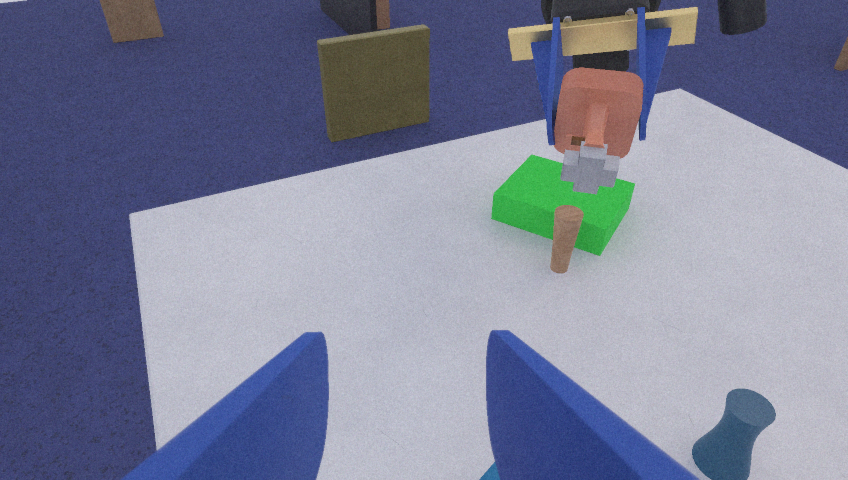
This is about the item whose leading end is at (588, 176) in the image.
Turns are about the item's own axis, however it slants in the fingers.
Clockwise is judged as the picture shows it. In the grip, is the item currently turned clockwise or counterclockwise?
Clockwise
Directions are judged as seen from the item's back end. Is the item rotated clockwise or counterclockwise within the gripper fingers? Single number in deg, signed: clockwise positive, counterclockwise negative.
-10.5
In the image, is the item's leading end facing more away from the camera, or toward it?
Toward
